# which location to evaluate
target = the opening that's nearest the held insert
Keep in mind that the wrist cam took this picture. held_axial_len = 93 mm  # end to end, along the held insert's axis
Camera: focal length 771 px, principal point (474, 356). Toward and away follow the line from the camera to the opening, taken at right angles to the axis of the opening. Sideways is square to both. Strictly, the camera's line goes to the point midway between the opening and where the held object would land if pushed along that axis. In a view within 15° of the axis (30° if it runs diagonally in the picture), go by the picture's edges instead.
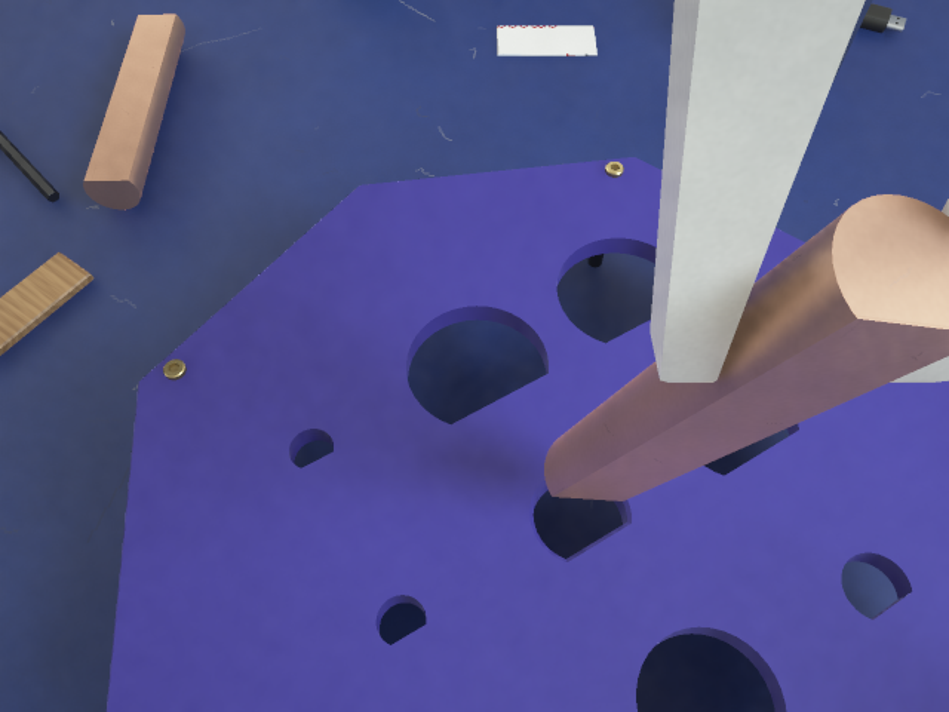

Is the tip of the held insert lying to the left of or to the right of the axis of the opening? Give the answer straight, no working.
Left
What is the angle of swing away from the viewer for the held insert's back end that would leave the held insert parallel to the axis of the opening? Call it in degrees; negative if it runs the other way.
5
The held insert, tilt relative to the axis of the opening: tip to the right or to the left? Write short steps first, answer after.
Tip at (587, 473)
50 mm back along its center line: (705, 403)
If it were straight, that would be at (628, 345)
The difference has a component of 91.0 px to the right
At about 6.82 px/mm, that's 91.0 / 6.82 = 13.3 mm
Its back end leans asin(13.3 / 50) = 15° that way, so its tip points to the left
Answer: Left
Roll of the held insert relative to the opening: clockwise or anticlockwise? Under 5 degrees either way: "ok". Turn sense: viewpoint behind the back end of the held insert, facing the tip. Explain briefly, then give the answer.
Across its tip, its midline runs from (586, 439) to (588, 508)
Matched to the opening, that would run from (569, 442) to (605, 504)
So it's rolled about 31° clockwise
Answer: Clockwise
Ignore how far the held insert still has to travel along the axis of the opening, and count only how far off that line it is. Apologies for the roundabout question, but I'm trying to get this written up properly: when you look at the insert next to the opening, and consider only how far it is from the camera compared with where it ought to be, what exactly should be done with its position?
Move it closer to the camera
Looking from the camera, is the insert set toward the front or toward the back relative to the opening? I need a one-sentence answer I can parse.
It is set toward the back.
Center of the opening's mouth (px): (580, 514)
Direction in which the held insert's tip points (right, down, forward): [-0.22, 0.35, 0.91]
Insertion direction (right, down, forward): [0.00, 0.52, 0.85]
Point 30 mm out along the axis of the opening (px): (598, 461)
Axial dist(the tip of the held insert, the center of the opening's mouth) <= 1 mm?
No
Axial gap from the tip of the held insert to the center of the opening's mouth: 19.0 mm
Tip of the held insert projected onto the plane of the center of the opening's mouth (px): (576, 505)
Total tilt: 16 degrees
